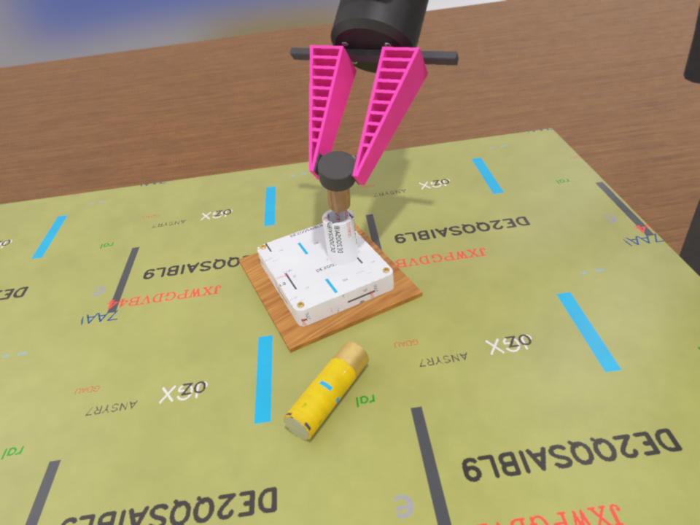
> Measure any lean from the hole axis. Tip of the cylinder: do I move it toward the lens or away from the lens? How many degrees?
Toward the lens, 21°
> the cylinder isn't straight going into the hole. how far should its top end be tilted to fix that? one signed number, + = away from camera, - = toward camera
+21°
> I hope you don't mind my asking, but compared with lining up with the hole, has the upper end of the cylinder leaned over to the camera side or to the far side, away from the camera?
Camera side
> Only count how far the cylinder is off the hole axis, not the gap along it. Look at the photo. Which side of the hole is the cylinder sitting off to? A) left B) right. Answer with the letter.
B
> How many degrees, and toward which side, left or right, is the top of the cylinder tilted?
3 degrees, right
